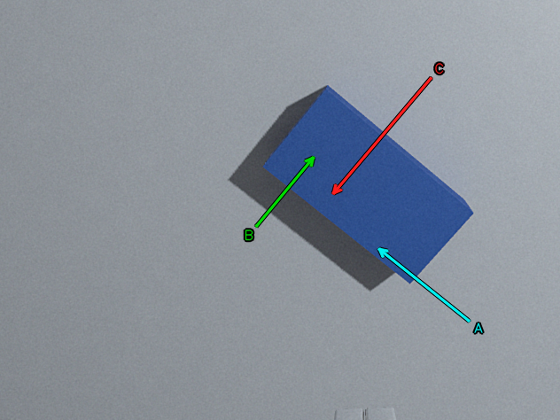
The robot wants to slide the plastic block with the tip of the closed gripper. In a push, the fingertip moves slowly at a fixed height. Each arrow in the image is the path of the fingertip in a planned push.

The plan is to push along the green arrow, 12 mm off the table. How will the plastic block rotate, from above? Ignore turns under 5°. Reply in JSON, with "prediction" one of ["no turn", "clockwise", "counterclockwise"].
{"prediction": "clockwise"}
